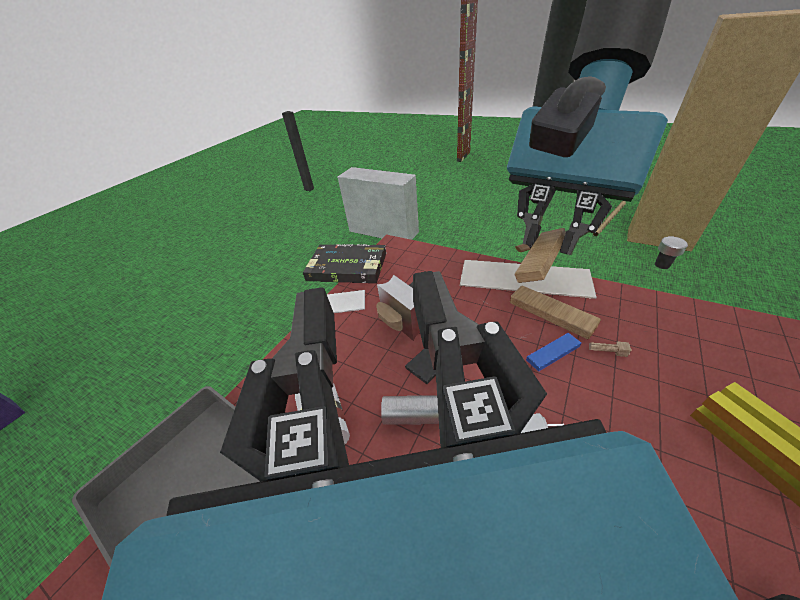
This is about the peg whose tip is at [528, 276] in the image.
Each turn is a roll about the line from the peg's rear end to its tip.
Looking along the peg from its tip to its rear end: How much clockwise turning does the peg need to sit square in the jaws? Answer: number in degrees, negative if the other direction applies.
28
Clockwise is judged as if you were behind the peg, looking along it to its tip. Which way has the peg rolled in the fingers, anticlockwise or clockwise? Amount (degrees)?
28 degrees clockwise
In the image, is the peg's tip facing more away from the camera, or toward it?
Toward
